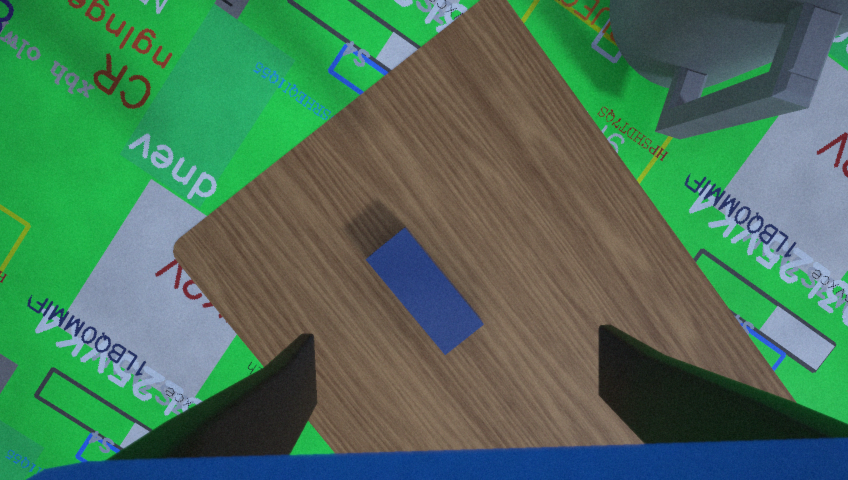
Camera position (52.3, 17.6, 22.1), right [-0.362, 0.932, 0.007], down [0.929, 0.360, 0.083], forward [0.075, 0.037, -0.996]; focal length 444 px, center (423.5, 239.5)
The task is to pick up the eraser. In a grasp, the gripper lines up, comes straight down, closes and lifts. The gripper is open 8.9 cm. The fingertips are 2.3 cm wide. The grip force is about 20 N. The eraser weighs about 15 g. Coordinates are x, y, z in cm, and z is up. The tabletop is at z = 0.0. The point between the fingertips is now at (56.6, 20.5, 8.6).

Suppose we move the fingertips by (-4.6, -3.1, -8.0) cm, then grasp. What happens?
The fingers miss it, and close on air.

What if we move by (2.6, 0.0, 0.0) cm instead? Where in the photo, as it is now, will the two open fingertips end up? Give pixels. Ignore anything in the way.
(287, 444) and (566, 436)

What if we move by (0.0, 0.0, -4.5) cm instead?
(341, 328) and (555, 322)
